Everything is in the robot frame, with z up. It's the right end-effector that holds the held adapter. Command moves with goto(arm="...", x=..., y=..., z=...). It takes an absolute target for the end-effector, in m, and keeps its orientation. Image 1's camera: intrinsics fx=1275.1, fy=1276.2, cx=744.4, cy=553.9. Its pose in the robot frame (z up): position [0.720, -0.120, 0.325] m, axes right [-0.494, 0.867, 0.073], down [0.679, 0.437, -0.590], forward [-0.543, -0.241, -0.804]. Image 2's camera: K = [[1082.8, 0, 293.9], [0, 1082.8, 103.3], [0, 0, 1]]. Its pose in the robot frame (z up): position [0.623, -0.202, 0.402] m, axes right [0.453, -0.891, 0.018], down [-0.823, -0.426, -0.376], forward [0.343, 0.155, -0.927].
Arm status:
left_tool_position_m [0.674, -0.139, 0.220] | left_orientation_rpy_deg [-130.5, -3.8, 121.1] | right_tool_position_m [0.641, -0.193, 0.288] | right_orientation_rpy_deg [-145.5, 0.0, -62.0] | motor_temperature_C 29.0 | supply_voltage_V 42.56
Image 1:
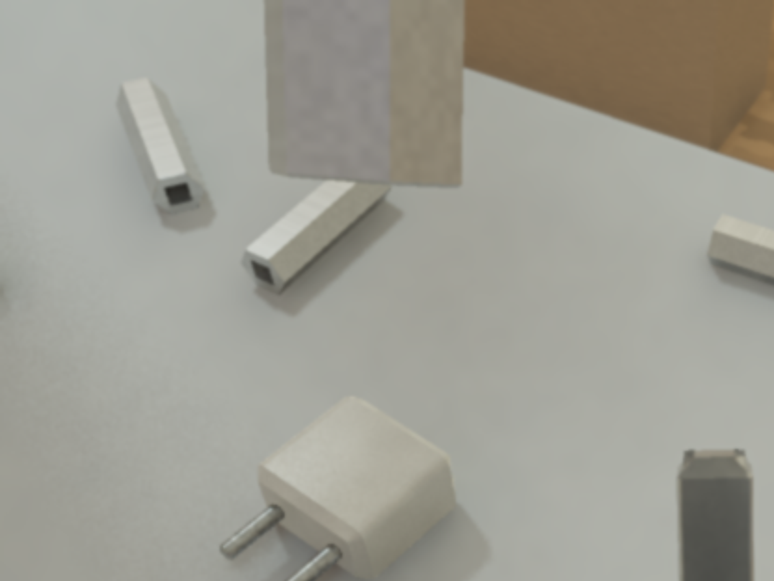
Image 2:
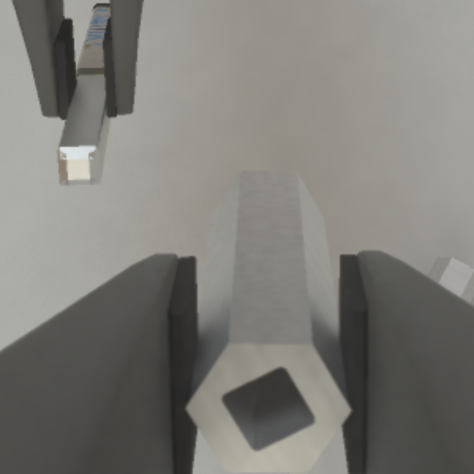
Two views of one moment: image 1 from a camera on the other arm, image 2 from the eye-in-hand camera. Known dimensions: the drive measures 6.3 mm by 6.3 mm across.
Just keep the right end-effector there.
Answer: goto(arm="right", x=0.641, y=-0.193, z=0.288)
